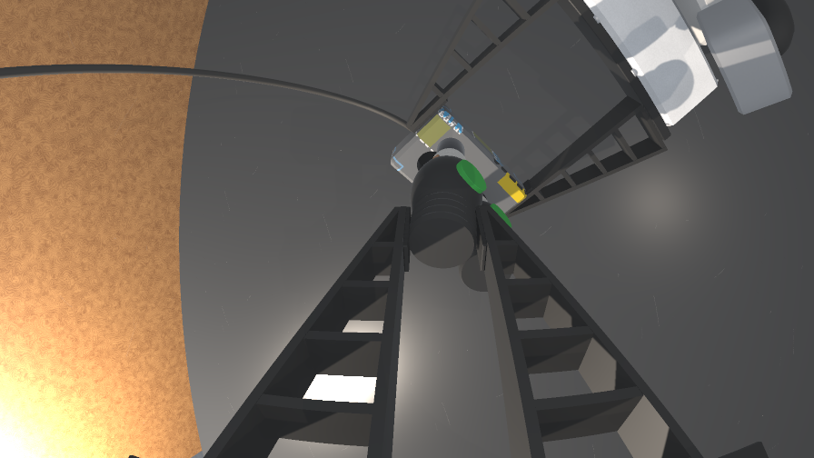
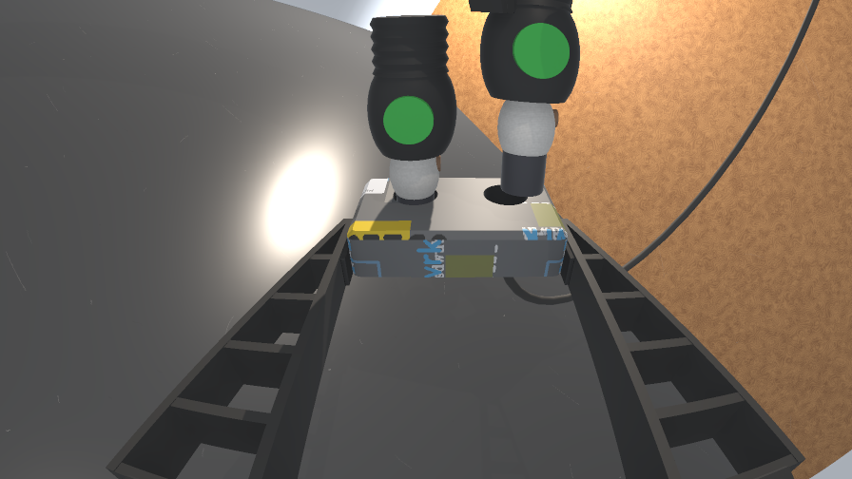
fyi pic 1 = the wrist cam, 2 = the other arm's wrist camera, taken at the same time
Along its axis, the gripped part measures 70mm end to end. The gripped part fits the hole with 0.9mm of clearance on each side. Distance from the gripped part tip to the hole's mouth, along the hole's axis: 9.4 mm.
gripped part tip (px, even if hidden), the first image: [450, 149]
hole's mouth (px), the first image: [431, 165]
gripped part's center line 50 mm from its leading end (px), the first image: [445, 209]
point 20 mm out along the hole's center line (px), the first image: [432, 182]
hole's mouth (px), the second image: [505, 194]
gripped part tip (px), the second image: [521, 189]
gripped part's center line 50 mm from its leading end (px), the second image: [530, 20]
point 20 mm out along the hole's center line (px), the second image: [509, 139]
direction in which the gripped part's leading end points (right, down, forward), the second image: [0.00, 0.89, 0.45]
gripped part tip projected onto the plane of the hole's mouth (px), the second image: [518, 216]
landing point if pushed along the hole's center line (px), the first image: [449, 142]
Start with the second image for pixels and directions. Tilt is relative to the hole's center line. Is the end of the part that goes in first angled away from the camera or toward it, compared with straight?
toward
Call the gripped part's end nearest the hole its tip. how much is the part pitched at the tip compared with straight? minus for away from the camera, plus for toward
+7°
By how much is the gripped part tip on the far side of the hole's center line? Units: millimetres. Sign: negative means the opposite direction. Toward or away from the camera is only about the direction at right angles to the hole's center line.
-14.1
